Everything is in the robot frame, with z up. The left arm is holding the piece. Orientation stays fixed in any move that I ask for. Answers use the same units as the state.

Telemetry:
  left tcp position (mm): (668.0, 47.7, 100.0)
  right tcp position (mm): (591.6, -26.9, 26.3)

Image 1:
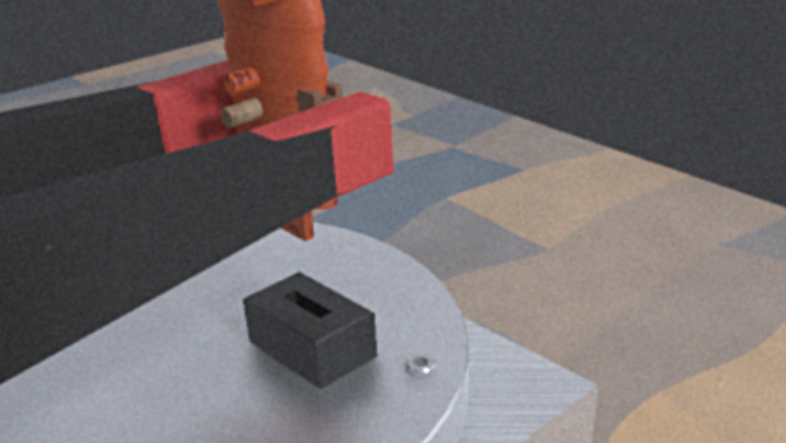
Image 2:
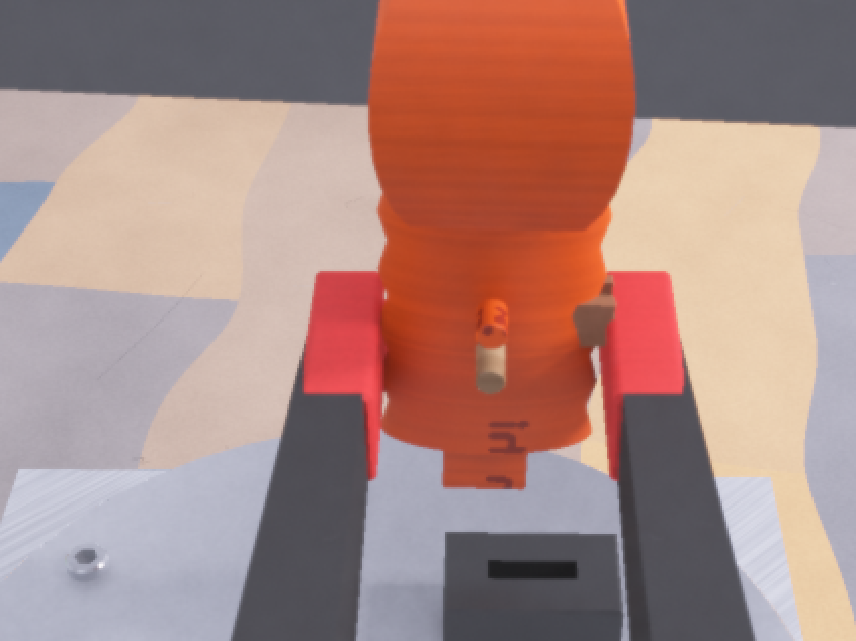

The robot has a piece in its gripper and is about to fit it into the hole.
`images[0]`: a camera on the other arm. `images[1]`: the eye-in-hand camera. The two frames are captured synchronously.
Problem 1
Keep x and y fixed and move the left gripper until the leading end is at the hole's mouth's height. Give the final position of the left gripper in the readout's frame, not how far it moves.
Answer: (668.0, 47.7, 89.2)
